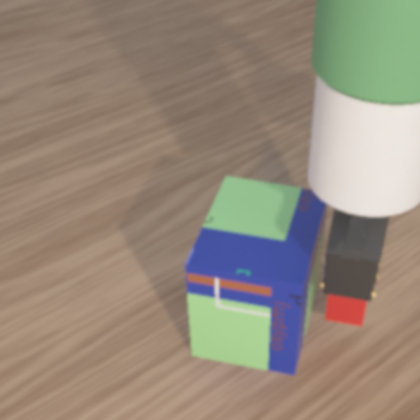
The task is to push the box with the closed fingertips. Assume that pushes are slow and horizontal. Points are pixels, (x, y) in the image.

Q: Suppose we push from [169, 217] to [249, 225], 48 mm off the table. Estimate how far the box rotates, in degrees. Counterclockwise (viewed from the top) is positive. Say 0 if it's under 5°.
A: -25

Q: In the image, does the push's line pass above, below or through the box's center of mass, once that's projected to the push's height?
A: Above it

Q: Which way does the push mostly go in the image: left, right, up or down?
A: right
